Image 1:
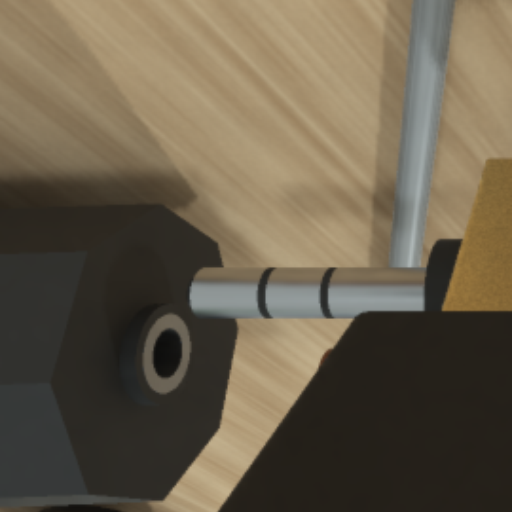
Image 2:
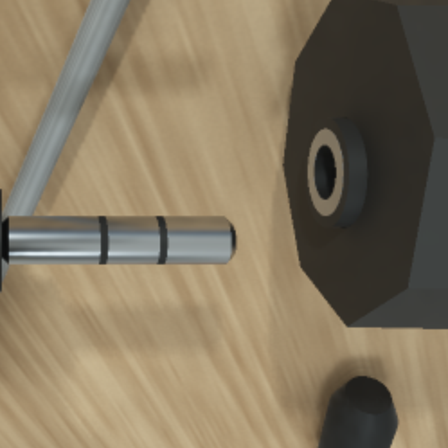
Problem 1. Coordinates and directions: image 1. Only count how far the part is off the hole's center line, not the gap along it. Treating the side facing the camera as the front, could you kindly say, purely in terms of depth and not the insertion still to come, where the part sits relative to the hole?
In front of it
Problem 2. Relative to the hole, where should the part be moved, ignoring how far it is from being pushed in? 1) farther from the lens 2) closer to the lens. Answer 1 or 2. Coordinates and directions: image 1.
1
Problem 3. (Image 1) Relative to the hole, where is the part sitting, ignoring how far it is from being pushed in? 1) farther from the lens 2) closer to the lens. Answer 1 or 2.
2
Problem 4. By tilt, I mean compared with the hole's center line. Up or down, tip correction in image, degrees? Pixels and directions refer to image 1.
Down 2°
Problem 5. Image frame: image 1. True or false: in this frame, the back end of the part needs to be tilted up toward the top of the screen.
True
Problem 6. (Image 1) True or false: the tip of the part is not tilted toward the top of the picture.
False
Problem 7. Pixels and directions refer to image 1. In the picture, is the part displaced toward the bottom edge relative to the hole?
No
